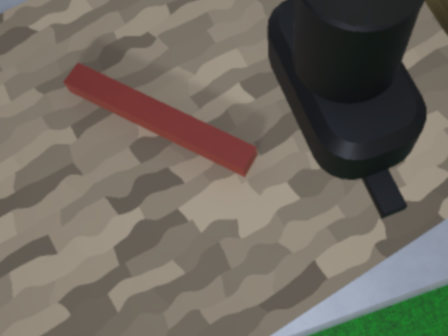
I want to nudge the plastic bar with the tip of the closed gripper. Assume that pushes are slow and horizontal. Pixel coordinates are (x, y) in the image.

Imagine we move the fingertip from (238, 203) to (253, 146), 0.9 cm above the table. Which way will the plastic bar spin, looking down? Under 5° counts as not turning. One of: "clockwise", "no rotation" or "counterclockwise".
counterclockwise
